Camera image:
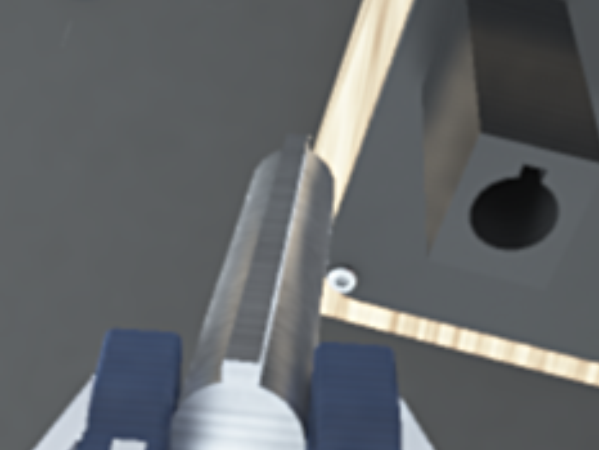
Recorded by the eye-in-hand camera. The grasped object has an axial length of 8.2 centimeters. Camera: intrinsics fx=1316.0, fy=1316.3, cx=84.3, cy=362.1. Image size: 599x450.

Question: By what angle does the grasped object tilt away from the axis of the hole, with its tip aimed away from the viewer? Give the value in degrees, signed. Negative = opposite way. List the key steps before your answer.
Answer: If it were straight, the grasped object would be seen about 30° from end-on
It's seen about 16° from end-on
Its tail end leans 30 - 16 = 14° toward the viewer, so its tip points away from the viewer
So: 14
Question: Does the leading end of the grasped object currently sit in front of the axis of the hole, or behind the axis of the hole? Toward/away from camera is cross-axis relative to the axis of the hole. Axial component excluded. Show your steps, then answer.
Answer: Tip at [293, 188], hole at [513, 214]
Gap along the axis ≈ 4.6 mm
Pushed straight in, it lands at [295, 172]
Its miss has a component of 49.2 px toward the viewer
Scale that way ≈ 5.97 px/mm
Offset = 49.2 / 5.97 = 8.2 mm
So: in front
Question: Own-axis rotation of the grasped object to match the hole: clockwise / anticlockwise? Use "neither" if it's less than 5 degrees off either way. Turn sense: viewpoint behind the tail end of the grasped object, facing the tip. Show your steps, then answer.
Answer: Across its tip, its midline runs from [252, 185] to [335, 191]
Matched to the hole, that would run from [253, 177] to [333, 200]
So it's rolled about 12° anticlockwise
So: clockwise
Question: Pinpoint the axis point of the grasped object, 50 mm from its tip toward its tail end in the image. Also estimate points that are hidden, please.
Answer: [265, 313]
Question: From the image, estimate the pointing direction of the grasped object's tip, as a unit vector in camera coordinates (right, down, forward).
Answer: [0.20, -0.39, 0.90]
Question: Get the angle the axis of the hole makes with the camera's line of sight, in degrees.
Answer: 31 degrees
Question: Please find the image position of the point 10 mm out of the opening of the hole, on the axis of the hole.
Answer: [518, 251]
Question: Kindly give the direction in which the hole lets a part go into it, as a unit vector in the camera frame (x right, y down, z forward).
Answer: [0.18, -0.60, 0.77]
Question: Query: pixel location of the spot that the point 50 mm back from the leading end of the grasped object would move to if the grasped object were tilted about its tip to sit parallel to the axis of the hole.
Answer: [266, 407]
